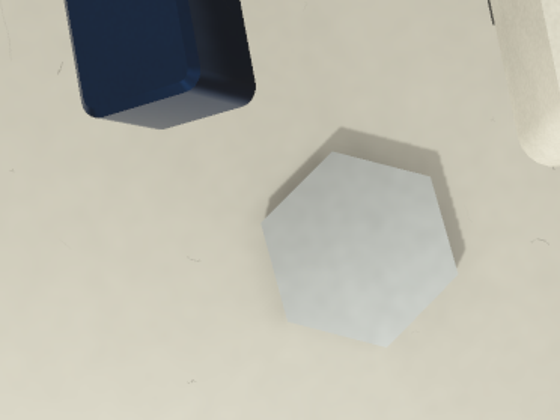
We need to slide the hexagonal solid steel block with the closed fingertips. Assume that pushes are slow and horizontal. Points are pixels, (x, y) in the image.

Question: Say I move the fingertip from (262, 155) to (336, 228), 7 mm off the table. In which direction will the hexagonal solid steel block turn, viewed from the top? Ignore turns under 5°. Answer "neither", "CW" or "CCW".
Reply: neither
